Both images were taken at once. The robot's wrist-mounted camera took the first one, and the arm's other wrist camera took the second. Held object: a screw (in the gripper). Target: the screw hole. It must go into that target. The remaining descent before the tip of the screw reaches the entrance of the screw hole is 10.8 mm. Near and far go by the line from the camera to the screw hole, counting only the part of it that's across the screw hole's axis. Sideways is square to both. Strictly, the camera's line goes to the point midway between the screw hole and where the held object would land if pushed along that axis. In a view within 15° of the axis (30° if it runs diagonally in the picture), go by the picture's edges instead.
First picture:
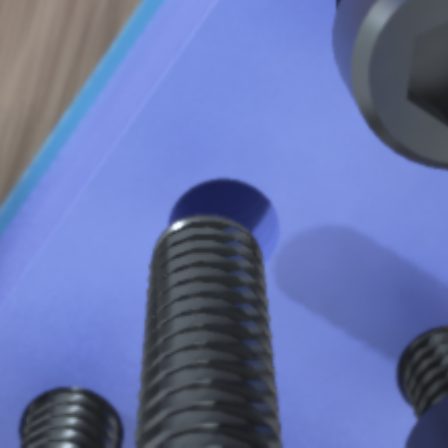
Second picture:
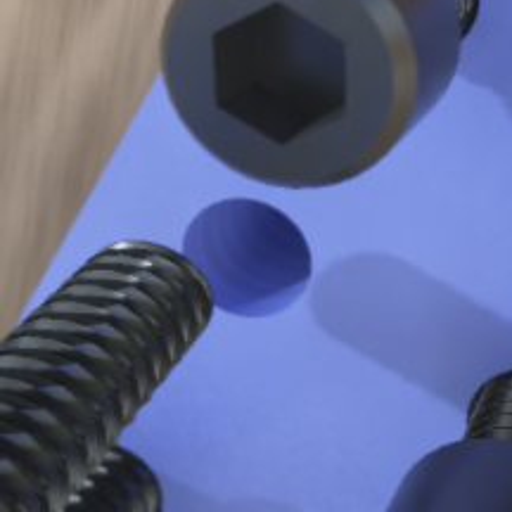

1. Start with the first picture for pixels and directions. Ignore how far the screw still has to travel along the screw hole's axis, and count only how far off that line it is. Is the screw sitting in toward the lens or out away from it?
in
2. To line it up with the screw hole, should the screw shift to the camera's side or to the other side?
the other side
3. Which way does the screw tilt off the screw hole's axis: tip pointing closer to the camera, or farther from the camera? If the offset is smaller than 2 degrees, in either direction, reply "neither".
Closer
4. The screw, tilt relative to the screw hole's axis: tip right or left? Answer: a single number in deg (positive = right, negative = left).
1
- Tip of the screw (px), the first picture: (206, 257)
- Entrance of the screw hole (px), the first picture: (223, 230)
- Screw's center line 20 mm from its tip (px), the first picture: (208, 430)
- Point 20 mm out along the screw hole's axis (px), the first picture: (230, 343)
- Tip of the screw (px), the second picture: (152, 290)
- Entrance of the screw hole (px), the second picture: (246, 258)
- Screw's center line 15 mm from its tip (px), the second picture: (21, 430)
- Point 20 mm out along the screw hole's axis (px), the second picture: (106, 389)
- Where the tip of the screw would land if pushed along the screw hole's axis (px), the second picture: (222, 231)
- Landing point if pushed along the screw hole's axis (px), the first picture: (205, 206)
